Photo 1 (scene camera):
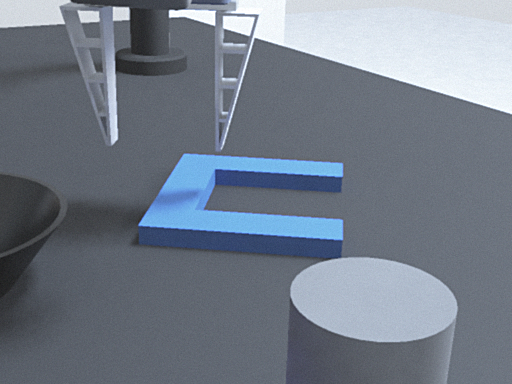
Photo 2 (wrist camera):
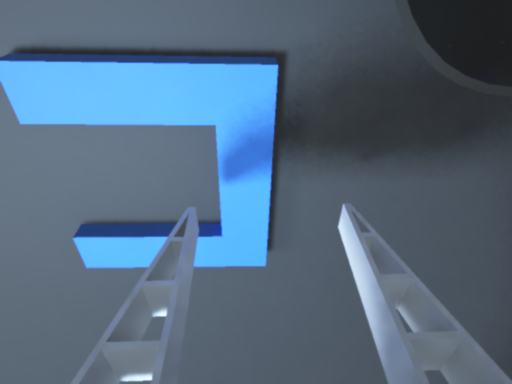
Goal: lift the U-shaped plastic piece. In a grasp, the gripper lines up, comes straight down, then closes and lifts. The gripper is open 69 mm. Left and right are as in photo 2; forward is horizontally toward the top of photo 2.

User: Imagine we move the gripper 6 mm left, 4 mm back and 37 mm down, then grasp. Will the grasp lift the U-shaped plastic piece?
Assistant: Yes.

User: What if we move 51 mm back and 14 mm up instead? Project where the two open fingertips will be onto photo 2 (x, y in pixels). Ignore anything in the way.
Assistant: [204, 307] and [332, 303]

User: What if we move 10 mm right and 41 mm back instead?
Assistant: [223, 273] and [346, 269]

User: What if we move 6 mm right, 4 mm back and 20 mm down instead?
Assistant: [214, 199] and [342, 197]

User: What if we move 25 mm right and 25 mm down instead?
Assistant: [249, 187] and [375, 184]

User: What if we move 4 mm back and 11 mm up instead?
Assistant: [195, 242] and [345, 239]

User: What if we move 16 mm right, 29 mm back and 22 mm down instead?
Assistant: [234, 229] and [350, 226]

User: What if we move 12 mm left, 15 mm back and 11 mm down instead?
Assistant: [179, 226] and [308, 223]
